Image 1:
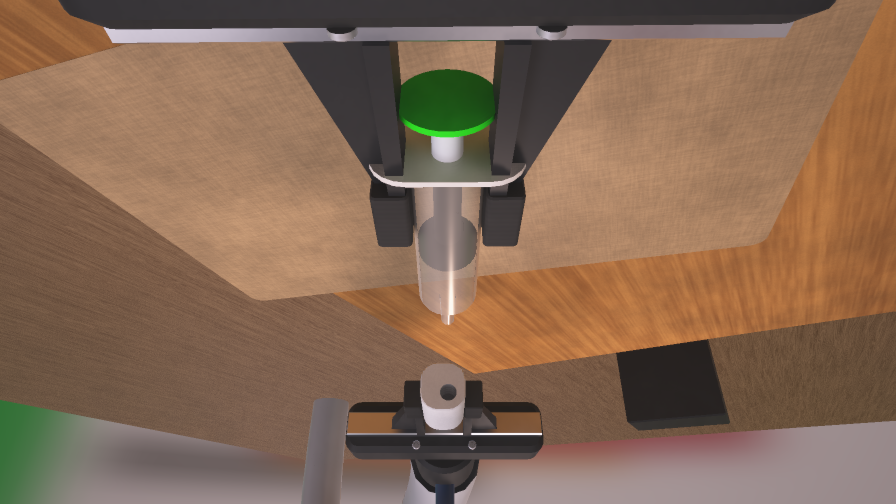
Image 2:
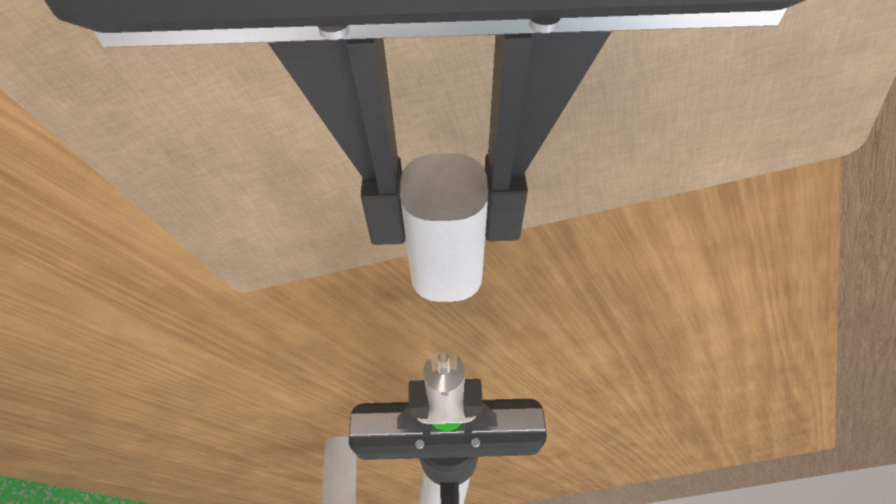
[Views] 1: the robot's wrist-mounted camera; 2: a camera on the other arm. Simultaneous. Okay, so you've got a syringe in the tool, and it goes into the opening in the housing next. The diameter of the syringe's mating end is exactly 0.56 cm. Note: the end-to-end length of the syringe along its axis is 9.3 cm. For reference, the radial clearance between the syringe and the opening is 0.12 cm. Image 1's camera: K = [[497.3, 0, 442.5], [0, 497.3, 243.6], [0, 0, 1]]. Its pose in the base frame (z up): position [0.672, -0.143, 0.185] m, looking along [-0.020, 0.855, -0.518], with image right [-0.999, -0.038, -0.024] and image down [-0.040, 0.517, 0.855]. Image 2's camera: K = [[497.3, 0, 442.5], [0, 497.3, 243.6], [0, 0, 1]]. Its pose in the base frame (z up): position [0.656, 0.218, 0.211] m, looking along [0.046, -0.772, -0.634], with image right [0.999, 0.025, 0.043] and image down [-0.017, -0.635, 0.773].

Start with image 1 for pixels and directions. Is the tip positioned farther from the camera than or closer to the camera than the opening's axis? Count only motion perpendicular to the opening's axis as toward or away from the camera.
Farther
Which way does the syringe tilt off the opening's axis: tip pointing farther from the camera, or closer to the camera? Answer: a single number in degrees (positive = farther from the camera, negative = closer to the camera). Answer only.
-6
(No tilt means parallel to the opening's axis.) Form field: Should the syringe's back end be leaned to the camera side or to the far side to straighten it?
The back end should be leaned 6° to the camera side.
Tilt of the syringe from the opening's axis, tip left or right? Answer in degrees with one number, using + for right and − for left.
0
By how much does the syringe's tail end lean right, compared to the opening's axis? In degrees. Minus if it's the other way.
0
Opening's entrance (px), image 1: [448, 392]
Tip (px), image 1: [447, 319]
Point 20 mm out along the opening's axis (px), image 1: [448, 378]
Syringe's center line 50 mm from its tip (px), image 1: [447, 229]
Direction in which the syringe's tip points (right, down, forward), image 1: [0.01, 0.63, 0.78]
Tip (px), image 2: [443, 357]
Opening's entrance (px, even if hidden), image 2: [438, 278]
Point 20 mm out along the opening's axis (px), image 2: [440, 311]
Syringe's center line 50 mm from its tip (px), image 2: [445, 389]
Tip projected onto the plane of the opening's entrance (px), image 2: [438, 264]
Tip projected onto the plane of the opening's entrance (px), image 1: [448, 380]
